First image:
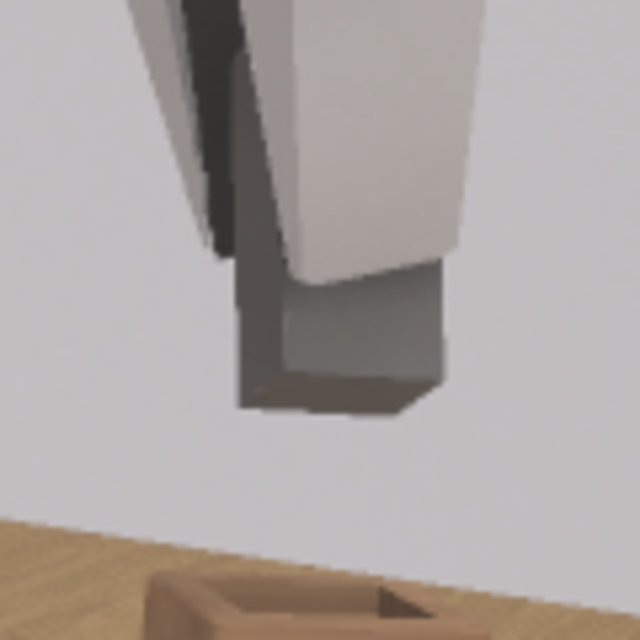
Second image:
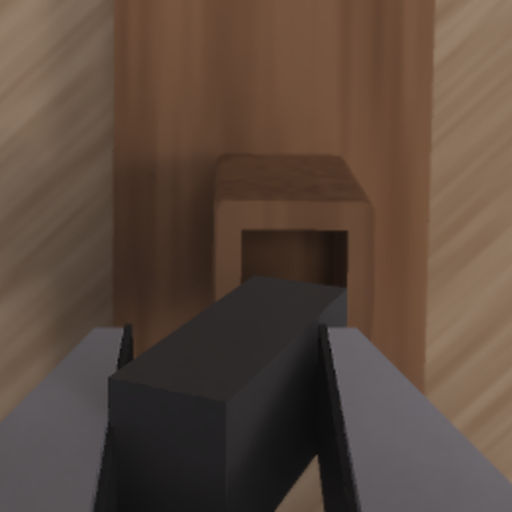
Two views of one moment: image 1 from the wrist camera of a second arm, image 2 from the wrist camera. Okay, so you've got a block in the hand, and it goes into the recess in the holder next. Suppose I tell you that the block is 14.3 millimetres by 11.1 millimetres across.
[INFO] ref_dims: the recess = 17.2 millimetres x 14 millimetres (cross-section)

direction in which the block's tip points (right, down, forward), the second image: [0.42, -0.05, 0.91]
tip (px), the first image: [340, 395]
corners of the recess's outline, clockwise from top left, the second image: [241, 228], [348, 230], [345, 358], [239, 357]
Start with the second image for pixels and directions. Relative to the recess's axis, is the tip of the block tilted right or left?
right
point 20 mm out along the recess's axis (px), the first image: [342, 366]
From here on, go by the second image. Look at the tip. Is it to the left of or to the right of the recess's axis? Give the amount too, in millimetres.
0.6 mm left
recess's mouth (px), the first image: [314, 598]
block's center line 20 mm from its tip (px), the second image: [225, 416]
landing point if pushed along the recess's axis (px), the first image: [316, 597]
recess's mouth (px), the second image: [293, 294]
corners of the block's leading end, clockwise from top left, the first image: [238, 408], [284, 371], [445, 381], [393, 418]
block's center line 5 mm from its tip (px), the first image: [338, 338]
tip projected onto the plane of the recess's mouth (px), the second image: [288, 291]
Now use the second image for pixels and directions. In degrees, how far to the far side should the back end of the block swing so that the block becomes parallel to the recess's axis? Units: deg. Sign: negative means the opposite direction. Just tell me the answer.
6
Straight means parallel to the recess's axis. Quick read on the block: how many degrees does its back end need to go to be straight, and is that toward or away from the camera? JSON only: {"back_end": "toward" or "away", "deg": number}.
{"back_end": "away", "deg": 6}
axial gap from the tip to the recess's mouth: 17.5 mm
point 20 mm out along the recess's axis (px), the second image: [307, 356]
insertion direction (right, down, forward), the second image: [0.00, -0.07, 1.00]
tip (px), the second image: [299, 343]
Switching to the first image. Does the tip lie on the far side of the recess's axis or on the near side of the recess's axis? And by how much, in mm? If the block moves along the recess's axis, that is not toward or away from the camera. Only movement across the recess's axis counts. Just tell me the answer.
0.7 mm to the far side
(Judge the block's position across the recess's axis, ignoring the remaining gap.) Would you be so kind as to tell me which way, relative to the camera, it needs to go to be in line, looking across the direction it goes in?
Toward the camera
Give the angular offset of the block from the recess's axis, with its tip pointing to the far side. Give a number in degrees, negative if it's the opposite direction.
-24
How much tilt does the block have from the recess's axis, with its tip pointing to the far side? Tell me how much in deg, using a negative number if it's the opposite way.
-24
